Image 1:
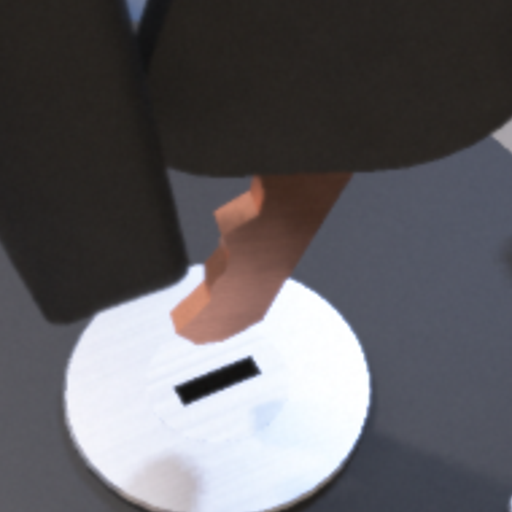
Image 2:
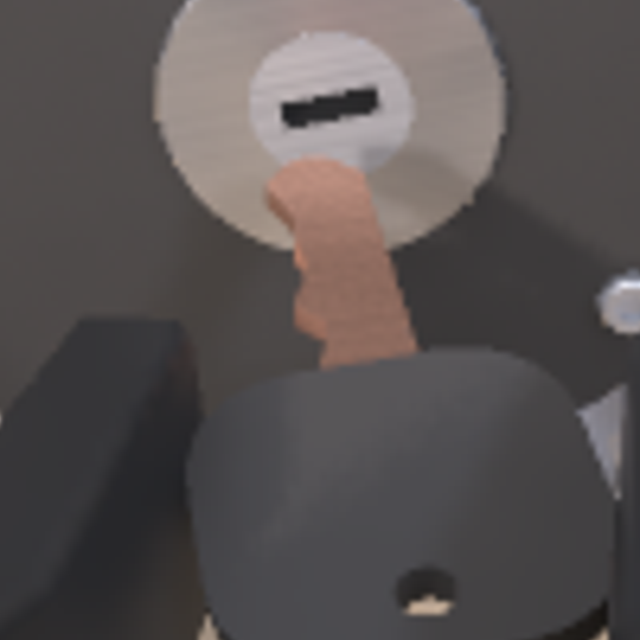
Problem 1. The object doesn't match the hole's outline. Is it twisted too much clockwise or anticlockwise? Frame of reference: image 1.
clockwise

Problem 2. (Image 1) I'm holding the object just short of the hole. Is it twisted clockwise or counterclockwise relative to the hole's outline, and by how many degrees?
Clockwise, 9.1 degrees.

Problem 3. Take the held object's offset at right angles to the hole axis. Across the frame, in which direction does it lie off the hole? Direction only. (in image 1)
left

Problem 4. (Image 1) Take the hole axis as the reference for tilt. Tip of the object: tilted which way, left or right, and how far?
13.1° to the left

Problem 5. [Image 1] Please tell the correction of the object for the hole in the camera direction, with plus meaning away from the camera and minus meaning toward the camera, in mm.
+1.0 mm

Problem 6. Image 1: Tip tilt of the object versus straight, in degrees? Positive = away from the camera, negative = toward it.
+4.3°

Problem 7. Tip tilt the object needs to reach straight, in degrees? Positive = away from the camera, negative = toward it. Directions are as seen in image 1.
-4.3°

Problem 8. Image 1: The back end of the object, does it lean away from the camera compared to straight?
No
